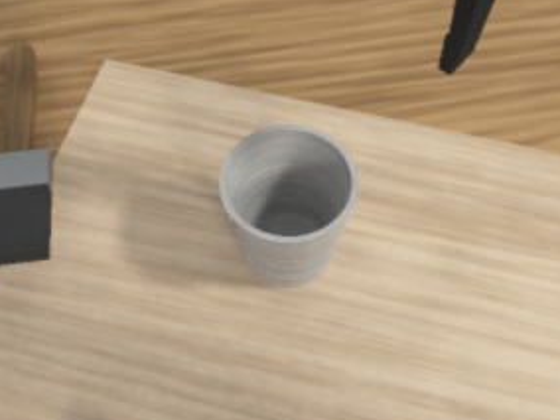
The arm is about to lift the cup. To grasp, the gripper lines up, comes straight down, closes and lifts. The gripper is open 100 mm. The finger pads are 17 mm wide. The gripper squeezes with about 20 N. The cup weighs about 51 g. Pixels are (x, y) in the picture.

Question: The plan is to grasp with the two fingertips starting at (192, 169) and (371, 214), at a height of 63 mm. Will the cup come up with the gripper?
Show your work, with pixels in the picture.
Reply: Way in: clear.
The fingers overlap it by 11 mm from their tips.
Width at the pads: 72 mm
Once gripped, the pads press on it head-on.
Weight: about 51 g
Center of mass: (288, 218), 2 mm horizontally from the middle of where it's gripped
The pads can hold that.
Answer: Yes
